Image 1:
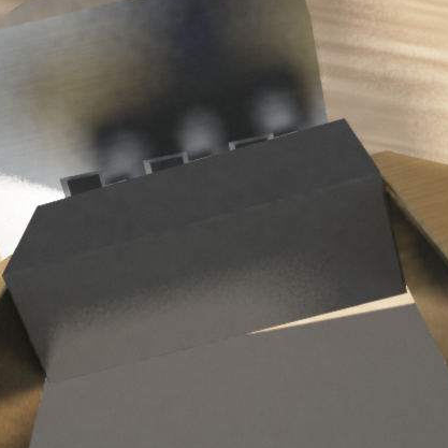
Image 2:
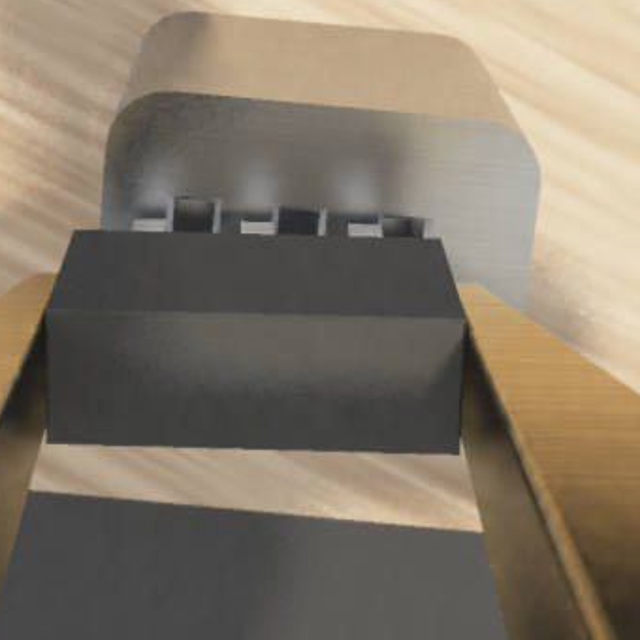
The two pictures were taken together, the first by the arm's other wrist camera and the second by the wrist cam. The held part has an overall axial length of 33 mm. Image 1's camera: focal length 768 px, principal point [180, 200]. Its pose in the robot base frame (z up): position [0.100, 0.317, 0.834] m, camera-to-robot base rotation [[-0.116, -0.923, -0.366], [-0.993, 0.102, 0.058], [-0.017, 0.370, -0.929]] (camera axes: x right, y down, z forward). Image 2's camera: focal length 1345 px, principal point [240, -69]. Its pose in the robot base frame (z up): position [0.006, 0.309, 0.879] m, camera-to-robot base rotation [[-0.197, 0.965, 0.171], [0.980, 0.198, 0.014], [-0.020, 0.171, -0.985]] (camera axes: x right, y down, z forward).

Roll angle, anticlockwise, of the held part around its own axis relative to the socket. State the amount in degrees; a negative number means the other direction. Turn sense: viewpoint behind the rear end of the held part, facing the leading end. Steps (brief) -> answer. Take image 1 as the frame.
Across its leading end, its midline runs from [105, 198] to [300, 143]
Matched to the socket, that would run from [103, 191] to [302, 150]
So it's rolled about 4° anticlockwise
Answer: 4

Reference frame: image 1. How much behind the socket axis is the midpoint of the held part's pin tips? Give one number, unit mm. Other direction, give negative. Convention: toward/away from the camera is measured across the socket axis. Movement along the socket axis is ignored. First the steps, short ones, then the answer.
Image 1: leading end at [201, 171], socket at [169, 176]
Image 2: leading end at [257, 237], socket at [297, 231]
Let g be the gap along the axis, d the offset away from image 1's camera, and s the offset to the right in image 1
s ≈ 4.4 mm
In image 1 it looks -1.1 mm out along the axis: 0.34 g + 0.94 d - 0.06 s = -1.1
In image 2 it looks 0.3 mm out along the axis: 0.38 g - 0.85 d - 0.36 s = 0.3
Solving: g = 1.6 mm, d = -1.5 mm
Answer: -1.5

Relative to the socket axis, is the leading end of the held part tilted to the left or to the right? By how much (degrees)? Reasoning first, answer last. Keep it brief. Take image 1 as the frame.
Leading end at [201, 171]
30 mm back along its center line: [204, 271]
If it were straight, that would be at [204, 271]
The difference has a component of 0.0 px to the left
At about 10.04 px/mm, that's 0.0 / 10.04 = 0.0 mm
Its rear end leans asin(0.0 / 30) = 0° that way
Answer: 0°

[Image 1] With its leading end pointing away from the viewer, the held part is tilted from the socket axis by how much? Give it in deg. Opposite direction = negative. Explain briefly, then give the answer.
Leading end at [201, 171]
30 mm back along its center line: [204, 271]
If it were straight, that would be at [204, 271]
The difference has a component of 0.0 px away from the viewer
At about 8.98 px/mm, that's 0.0 / 8.98 = 0.0 mm
Its rear end leans asin(0.0 / 30) = 0° that way
Answer: 0

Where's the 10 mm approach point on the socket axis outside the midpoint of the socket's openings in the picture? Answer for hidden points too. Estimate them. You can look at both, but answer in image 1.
[167, 203]

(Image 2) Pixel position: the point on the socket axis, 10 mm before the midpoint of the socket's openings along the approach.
[300, 268]

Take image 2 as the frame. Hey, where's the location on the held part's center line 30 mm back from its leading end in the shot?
[254, 367]

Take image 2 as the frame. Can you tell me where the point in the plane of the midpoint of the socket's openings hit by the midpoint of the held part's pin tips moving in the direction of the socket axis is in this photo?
[257, 231]

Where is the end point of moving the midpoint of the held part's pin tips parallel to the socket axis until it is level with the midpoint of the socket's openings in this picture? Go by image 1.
[201, 167]
